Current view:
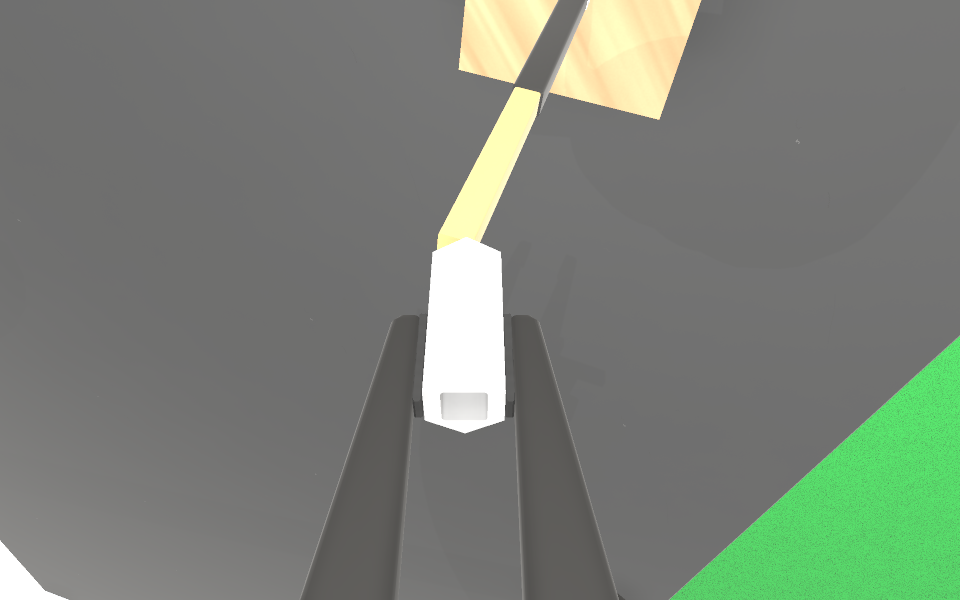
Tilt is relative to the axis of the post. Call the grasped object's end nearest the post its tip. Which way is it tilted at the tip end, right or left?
left
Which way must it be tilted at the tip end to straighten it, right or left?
right
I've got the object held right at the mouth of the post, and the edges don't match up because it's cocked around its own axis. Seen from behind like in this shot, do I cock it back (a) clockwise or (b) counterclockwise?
a
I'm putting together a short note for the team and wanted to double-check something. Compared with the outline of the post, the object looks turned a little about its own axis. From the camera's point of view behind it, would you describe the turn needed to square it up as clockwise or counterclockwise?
Clockwise
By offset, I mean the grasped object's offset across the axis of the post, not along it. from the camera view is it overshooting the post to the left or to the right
to the right
